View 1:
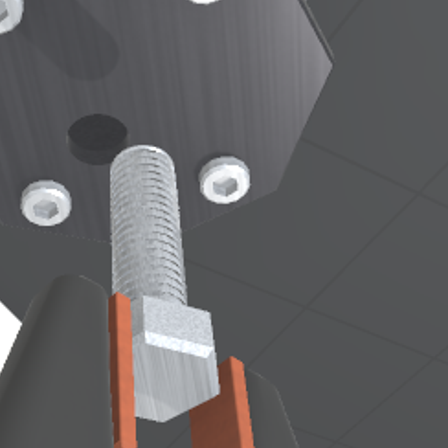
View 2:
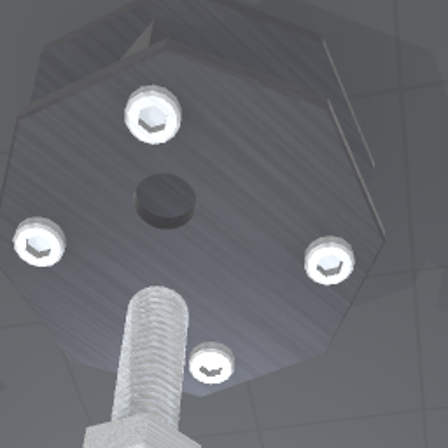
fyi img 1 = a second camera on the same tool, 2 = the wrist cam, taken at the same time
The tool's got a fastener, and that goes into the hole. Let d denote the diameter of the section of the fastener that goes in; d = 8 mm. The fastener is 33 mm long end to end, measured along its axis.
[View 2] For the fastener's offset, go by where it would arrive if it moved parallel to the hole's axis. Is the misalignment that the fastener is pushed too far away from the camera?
Yes
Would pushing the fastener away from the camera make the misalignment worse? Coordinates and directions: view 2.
Yes
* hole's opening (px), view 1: [97, 140]
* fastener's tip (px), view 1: [142, 169]
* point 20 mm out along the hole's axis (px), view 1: [99, 243]
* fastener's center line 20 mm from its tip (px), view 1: [149, 288]
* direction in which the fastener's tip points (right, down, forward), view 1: [-0.02, -0.74, 0.67]
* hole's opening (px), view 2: [165, 202]
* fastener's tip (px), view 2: [158, 309]
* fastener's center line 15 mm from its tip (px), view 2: [149, 384]
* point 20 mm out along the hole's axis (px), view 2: [153, 288]
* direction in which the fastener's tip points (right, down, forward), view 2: [0.01, -0.71, 0.70]
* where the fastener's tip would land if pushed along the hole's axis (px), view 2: [165, 252]
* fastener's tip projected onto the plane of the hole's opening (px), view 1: [138, 102]
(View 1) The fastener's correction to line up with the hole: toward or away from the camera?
Away
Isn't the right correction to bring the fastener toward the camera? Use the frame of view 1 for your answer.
No
